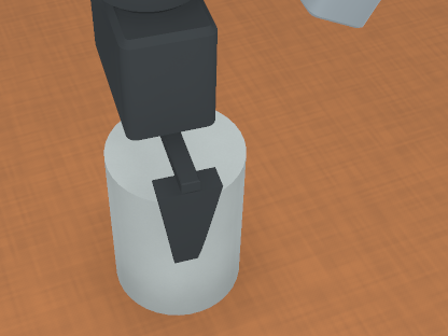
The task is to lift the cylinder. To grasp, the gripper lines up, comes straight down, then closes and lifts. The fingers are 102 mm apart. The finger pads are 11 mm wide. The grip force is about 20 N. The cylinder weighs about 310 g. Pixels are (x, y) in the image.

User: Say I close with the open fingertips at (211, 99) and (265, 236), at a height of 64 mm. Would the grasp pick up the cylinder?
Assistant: No.
